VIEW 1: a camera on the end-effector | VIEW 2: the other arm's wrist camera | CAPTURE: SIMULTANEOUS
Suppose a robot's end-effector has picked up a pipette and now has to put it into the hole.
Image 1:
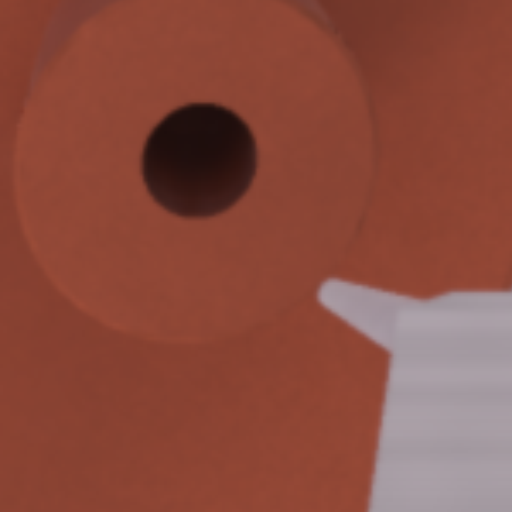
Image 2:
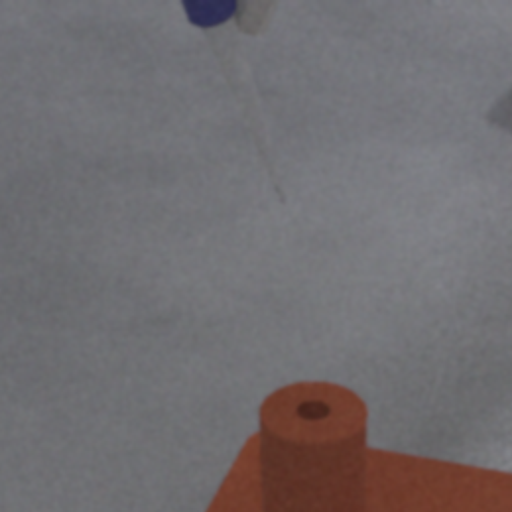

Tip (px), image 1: (331, 293)
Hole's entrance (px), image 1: (199, 160)
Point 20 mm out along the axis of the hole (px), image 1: (211, 228)
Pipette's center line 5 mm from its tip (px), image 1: (380, 315)
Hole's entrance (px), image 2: (313, 410)
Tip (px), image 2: (285, 202)
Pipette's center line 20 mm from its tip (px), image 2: (241, 87)
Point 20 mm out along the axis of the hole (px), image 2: (312, 312)
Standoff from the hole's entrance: 40.8 mm
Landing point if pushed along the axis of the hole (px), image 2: (290, 414)
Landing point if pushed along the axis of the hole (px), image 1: (277, 138)
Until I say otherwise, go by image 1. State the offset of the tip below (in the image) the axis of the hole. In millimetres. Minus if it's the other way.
-1.0
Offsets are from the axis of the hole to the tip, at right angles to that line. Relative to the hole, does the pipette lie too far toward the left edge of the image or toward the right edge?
It lies too far toward the right edge.
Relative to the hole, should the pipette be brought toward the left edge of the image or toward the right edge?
It should be brought toward the left edge.
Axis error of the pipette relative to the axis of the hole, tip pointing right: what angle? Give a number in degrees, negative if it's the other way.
-18
